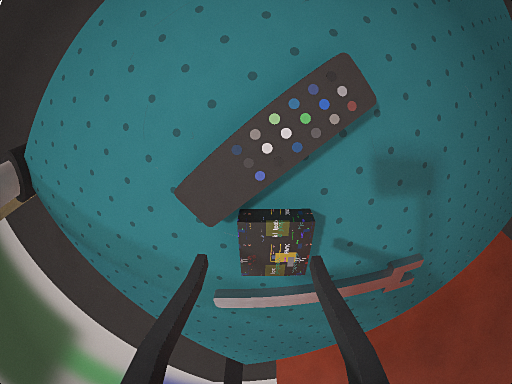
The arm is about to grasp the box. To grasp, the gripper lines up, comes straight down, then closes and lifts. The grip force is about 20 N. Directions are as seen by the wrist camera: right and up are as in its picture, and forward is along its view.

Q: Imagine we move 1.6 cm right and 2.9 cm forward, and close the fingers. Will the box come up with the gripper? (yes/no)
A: yes
